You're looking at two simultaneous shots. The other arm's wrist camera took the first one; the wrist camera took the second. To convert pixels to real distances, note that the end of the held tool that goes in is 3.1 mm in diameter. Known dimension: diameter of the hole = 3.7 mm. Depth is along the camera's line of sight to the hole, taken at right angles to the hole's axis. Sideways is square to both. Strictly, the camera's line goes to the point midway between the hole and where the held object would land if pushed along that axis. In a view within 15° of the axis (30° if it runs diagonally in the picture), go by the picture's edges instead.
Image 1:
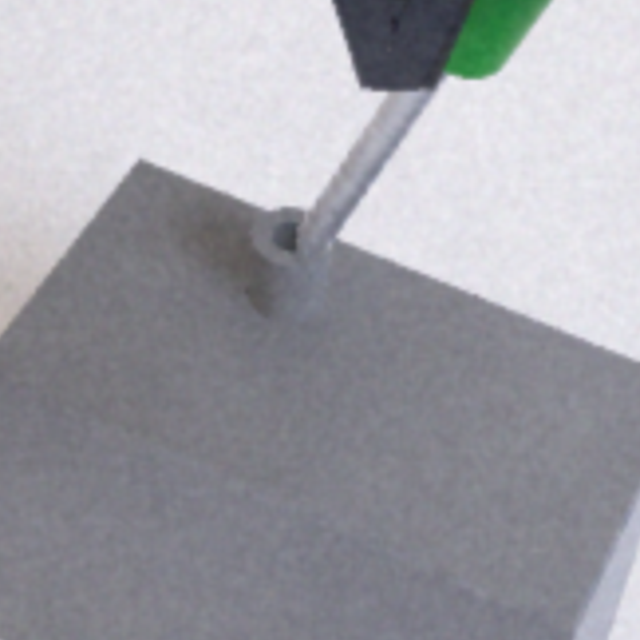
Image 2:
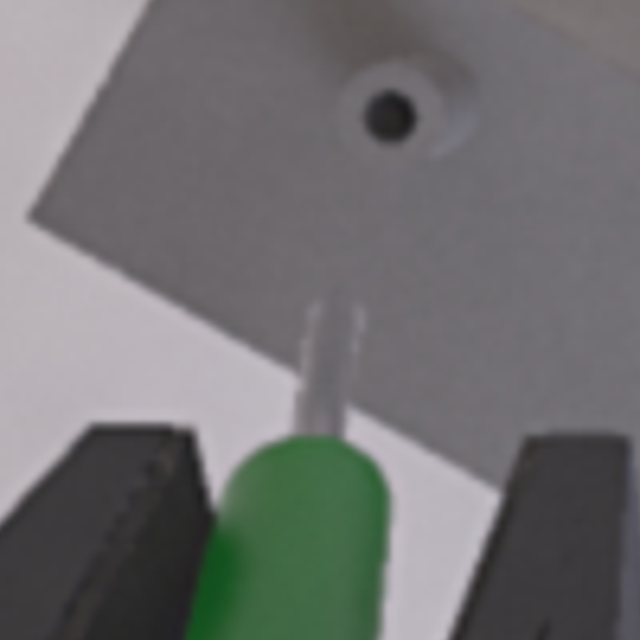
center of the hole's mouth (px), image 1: (291, 236)
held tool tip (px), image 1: (296, 262)
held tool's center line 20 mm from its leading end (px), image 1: (387, 128)
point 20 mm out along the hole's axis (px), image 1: (306, 73)
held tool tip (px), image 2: (339, 290)
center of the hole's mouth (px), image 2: (390, 117)
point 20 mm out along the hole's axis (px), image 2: (276, 167)
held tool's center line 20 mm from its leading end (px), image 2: (320, 415)
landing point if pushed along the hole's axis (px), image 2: (381, 266)
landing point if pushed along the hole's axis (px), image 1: (291, 321)

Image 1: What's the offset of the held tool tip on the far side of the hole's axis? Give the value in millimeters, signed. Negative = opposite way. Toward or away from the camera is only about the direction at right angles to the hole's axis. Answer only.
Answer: -10.0

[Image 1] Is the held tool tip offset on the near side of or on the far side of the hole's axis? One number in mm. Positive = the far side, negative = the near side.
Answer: -10.0

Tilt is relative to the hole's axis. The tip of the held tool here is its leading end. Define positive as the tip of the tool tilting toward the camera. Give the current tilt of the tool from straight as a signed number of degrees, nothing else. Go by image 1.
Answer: -7

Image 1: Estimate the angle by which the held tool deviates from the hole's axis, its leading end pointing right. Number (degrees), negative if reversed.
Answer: -18

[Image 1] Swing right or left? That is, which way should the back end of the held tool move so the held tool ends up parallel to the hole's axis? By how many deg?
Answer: 18 deg left

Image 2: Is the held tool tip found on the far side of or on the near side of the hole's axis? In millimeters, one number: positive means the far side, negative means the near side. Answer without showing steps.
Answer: 5.2

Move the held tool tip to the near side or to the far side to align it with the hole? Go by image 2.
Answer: near side

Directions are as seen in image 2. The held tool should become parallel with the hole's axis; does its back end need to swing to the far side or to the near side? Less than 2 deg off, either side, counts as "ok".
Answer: far side

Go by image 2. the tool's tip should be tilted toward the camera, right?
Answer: yes
